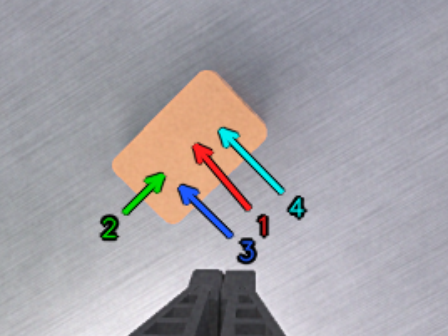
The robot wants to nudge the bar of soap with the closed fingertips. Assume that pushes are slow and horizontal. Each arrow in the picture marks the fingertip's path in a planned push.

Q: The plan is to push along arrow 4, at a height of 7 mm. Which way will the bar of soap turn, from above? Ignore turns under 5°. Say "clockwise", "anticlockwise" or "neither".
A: anticlockwise
